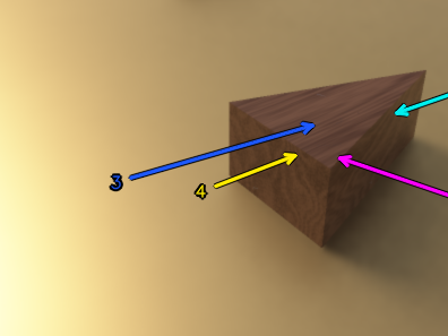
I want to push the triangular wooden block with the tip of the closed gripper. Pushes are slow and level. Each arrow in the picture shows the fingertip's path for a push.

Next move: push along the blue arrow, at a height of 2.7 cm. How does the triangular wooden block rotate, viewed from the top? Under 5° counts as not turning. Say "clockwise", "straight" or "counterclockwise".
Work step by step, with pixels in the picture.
The push goes from (131, 177) to (312, 125).
In the picture, it goes mostly right.
The center of mass is at (329, 146). Projected to the push's height, it's at (332, 120).
The push's line passes through the center of mass.
Pushing right, through the center of mass, slides it with almost no turn.
Answer: straight
